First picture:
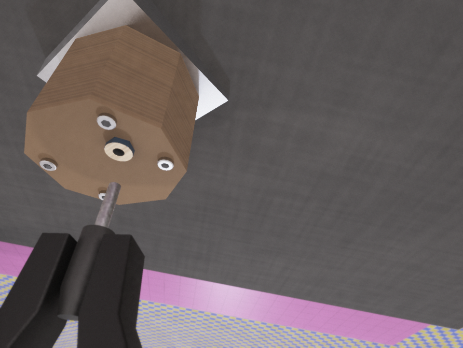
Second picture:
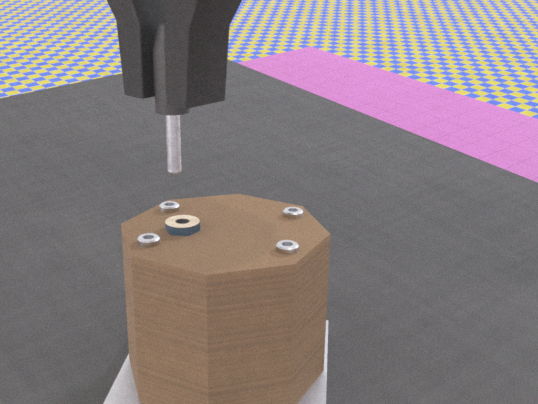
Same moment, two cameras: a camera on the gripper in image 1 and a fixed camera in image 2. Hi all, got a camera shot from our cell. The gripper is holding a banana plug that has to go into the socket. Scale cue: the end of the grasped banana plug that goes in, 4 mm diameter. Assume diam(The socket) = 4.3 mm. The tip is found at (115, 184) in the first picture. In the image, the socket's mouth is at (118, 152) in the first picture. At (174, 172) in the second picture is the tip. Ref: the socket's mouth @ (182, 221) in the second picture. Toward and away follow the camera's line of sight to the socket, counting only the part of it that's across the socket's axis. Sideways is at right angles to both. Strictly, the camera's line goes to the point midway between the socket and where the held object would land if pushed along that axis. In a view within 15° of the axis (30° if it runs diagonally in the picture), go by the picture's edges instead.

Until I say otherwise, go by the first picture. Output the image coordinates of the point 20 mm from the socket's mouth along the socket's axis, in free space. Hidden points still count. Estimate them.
(102, 198)

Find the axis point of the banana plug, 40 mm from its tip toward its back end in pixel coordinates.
(73, 309)

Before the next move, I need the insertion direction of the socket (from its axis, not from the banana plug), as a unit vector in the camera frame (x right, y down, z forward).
[0.04, -0.79, 0.62]

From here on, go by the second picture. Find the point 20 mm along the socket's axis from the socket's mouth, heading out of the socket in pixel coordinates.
(180, 155)

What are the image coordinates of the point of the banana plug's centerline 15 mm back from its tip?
(173, 121)

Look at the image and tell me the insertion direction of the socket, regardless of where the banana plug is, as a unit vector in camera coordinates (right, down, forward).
[-0.01, 0.94, 0.34]

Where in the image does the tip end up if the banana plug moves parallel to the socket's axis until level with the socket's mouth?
(176, 218)

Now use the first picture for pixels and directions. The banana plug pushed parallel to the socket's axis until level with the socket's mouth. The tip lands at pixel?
(126, 152)

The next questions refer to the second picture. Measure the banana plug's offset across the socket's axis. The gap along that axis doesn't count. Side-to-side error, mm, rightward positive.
-1.8 mm

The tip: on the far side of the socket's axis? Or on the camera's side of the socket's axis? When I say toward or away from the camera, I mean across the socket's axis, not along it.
Far side

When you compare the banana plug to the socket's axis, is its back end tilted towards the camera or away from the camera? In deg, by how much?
0°
